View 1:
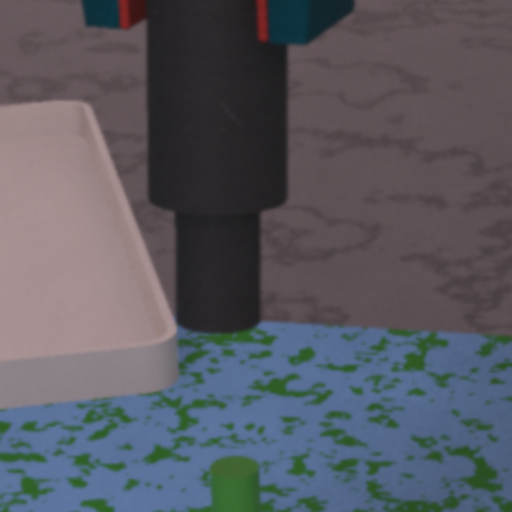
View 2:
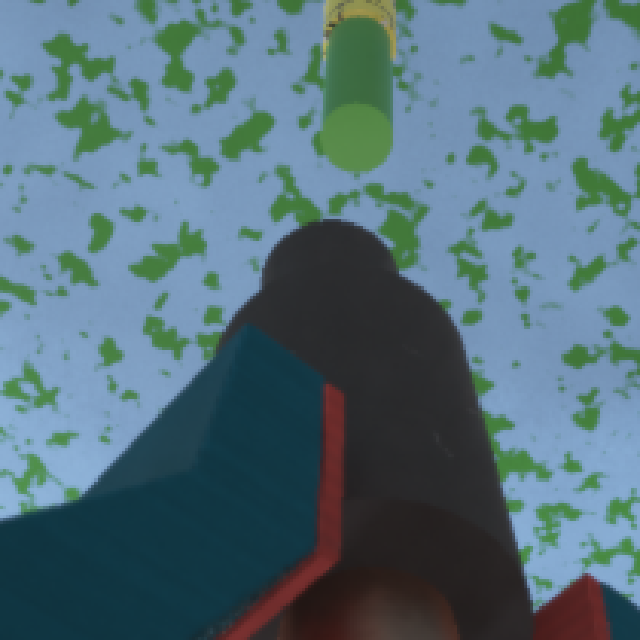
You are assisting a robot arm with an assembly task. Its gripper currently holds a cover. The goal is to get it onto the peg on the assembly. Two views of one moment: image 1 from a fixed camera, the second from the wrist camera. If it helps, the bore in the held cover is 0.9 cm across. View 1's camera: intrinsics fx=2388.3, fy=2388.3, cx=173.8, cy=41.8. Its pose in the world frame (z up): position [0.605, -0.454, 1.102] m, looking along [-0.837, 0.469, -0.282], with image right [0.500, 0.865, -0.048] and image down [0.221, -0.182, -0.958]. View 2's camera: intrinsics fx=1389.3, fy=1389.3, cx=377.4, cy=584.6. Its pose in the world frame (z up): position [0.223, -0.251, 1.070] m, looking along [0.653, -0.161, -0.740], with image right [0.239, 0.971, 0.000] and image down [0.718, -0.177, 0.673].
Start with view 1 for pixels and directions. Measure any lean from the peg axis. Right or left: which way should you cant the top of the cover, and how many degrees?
Left, 2 degrees
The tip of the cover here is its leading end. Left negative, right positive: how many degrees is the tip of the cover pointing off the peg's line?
-2°
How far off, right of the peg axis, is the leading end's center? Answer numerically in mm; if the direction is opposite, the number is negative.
-1.5
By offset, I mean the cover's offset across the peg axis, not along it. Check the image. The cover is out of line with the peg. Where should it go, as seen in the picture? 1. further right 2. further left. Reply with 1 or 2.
1
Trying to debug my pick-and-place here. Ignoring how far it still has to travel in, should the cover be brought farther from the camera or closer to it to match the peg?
Farther
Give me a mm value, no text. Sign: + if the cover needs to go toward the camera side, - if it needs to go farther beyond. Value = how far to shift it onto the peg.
-3.3
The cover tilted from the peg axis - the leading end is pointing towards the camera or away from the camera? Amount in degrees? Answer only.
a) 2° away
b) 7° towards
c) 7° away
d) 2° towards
b
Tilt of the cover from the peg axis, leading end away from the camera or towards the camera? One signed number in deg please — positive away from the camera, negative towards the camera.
-7
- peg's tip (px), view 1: (234, 466)
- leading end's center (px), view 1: (218, 322)
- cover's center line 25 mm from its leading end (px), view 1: (217, 172)
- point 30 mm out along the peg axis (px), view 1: (226, 301)
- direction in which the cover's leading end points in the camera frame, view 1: [0.01, 0.99, 0.17]
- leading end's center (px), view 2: (330, 285)
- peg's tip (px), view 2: (357, 138)
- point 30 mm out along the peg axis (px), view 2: (353, 272)
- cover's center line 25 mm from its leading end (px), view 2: (343, 407)
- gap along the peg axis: 27.8 mm
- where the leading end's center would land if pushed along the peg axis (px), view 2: (336, 161)
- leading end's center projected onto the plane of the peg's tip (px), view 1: (225, 476)
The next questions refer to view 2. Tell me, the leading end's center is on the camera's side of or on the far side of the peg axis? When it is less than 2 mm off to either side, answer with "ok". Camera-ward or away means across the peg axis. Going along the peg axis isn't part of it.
far side
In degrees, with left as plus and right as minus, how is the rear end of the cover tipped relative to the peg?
-4°
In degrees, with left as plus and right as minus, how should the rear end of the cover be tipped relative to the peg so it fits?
+4°
